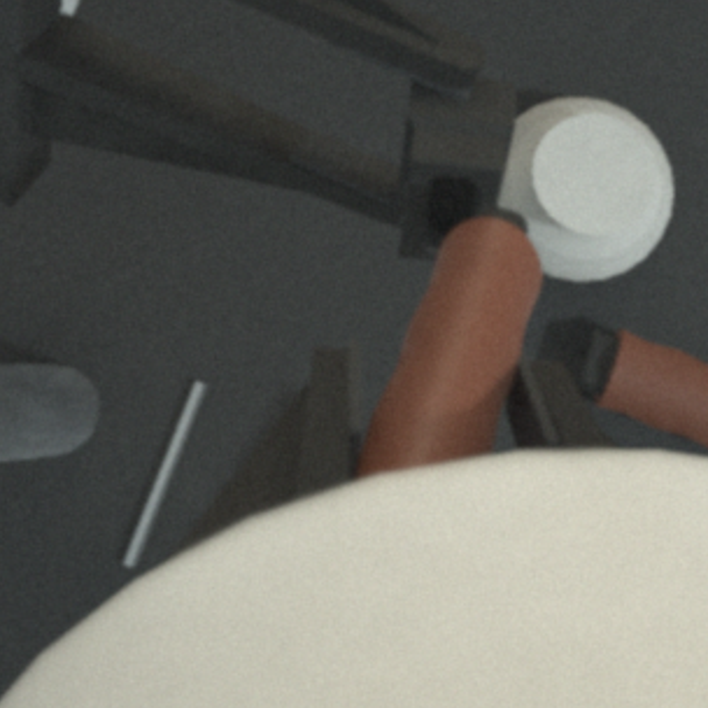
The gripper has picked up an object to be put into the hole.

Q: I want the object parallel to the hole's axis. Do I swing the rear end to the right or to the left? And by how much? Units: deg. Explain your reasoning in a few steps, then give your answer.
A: Tip at (497, 244)
30 mm back along its center line: (448, 389)
If it were straight, that would be at (496, 402)
The difference has a component of 48.9 px to the left
At about 7.57 px/mm, that's 48.9 / 7.57 = 6.5 mm
Its rear end leans asin(6.5 / 30) = 13° that way, so its tip points to the right
Answer: Right, 13°

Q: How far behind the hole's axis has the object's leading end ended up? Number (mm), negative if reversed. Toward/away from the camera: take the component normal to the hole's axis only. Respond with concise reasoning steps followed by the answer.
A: Tip at (497, 244), hole at (448, 216)
Gap along the axis ≈ 10.0 mm
Pushed straight in, it lands at (498, 201)
Its miss has a component of 16.4 px toward the viewer
Scale that way ≈ 4.53 px/mm
Offset = 16.4 / 4.53 = 3.6 mm
Answer: -3.6

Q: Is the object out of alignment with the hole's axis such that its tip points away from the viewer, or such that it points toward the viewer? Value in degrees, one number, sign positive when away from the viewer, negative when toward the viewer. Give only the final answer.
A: 2

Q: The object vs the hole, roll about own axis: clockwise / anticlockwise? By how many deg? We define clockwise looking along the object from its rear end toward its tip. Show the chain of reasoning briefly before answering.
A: Across its tip, its midline runs from (473, 238) to (522, 251)
Matched to the hole, that would run from (473, 238) to (522, 251)
So it's rolled about 0°
Answer: 0°
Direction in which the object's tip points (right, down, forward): [0.32, -0.61, 0.73]
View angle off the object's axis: 43°
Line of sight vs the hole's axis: 43°
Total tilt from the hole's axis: 13°
